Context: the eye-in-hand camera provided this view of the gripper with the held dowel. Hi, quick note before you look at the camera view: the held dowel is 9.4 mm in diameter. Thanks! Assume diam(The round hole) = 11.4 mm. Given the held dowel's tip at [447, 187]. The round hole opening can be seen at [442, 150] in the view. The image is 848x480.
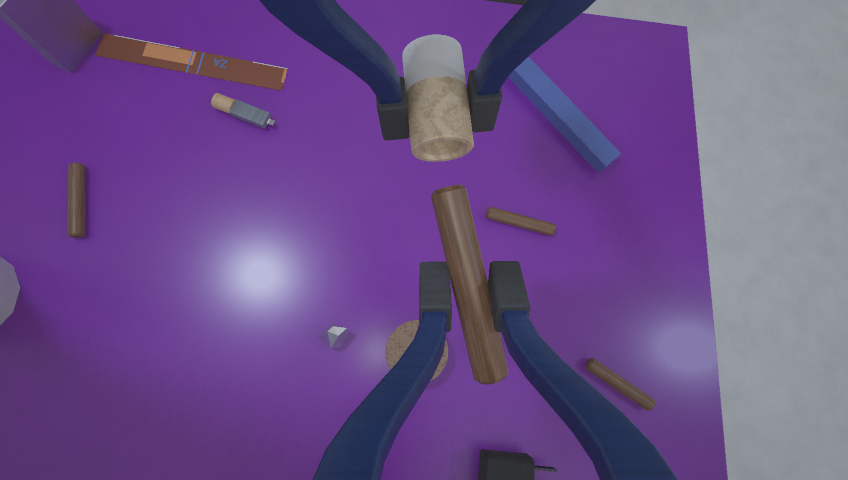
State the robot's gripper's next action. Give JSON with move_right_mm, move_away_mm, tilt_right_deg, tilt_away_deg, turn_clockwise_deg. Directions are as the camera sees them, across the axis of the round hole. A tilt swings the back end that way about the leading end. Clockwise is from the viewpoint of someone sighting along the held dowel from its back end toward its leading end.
{"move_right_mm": -0.1, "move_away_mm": 2.3, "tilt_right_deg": -7, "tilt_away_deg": -15, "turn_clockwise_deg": 0}

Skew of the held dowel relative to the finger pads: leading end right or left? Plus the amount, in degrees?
13° left
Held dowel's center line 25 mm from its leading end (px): [469, 280]
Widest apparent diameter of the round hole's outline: 42 px
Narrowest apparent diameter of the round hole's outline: 17 px
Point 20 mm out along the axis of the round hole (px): [450, 222]
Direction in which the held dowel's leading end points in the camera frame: [-0.23, -0.97, -0.05]
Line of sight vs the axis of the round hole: 67°
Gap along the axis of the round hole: 11 mm
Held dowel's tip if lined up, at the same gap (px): [447, 190]
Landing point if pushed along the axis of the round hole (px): [442, 146]
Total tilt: 17°
